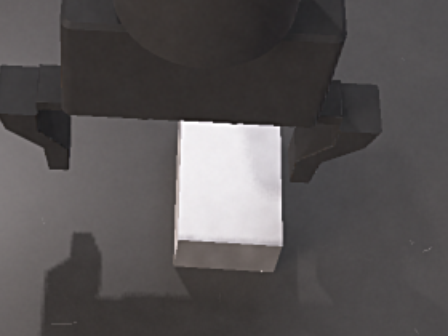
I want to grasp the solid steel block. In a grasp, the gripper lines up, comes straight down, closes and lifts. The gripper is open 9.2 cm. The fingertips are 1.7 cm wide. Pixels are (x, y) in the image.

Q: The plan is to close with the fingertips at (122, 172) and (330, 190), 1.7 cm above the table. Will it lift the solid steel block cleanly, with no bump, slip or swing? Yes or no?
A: Yes
